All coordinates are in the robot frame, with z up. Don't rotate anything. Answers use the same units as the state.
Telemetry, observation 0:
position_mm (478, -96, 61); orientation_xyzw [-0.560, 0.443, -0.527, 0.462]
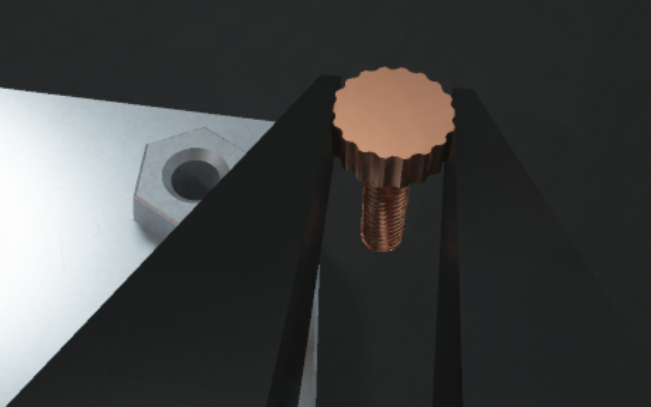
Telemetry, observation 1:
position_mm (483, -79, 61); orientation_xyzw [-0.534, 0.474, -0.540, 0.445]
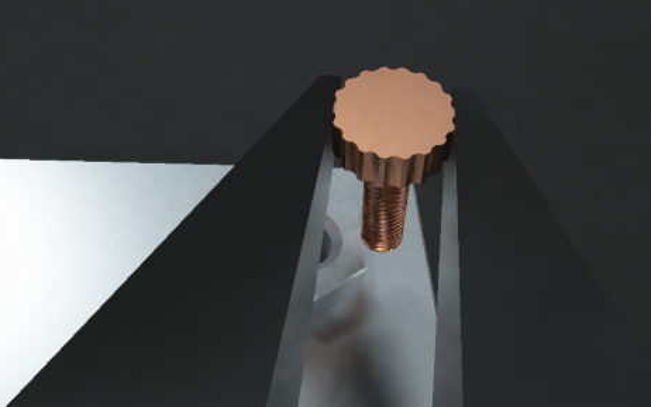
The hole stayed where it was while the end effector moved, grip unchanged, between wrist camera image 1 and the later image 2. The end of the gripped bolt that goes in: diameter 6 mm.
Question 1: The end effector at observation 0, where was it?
(478, -96, 61)
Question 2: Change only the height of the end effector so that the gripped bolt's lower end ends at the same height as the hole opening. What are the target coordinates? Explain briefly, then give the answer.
Now at (483, -79, 61)
Move by (0, 0, -4)
x: 483 + 0 = 483
y: -79 + 0 = -79
z: 61 - 4 = 57
=> (483, -79, 57)
